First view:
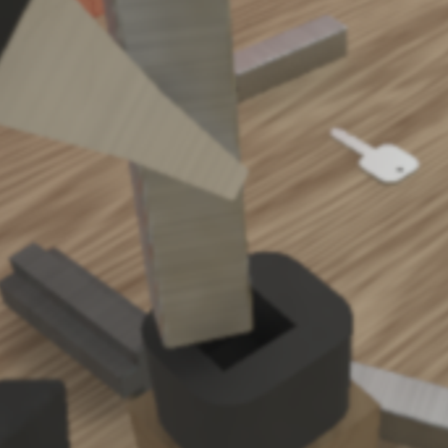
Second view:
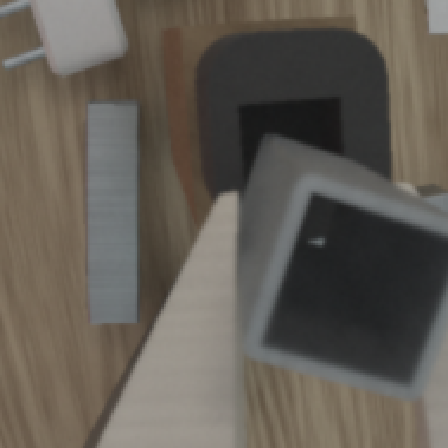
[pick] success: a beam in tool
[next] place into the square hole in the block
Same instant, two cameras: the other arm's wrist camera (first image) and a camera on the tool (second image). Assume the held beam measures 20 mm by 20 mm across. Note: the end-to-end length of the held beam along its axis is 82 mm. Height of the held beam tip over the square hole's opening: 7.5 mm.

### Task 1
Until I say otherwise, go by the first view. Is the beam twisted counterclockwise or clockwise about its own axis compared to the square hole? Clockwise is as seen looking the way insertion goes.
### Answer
Clockwise

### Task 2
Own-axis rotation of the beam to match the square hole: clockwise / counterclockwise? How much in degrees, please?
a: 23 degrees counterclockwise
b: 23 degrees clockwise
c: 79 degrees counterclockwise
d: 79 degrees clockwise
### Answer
a

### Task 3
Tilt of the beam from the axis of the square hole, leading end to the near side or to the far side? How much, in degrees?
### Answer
Near side, 8 degrees

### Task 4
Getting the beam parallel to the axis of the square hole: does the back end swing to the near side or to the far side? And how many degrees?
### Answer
Near side, 8 degrees

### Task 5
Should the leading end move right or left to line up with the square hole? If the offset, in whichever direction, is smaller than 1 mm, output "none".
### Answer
Right

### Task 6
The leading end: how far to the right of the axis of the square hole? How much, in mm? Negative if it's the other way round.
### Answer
-7.1

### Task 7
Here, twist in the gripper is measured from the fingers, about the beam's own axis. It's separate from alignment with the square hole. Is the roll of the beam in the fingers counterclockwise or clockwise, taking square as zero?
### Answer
Clockwise
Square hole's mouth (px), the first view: [232, 322]
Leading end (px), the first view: [200, 312]
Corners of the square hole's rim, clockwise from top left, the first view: [168, 318], [240, 277], [297, 325], [223, 372]
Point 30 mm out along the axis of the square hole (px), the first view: [223, 226]
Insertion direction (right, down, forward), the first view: [-0.02, 0.68, 0.73]
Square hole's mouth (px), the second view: [293, 151]
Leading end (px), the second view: [296, 194]
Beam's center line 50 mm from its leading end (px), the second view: [325, 238]
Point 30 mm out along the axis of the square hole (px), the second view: [328, 176]
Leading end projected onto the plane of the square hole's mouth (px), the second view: [288, 187]
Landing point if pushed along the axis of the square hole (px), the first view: [203, 334]

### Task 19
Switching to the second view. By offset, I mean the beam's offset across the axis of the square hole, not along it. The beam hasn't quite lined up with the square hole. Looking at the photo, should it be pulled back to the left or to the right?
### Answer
It should be pulled back to the right.
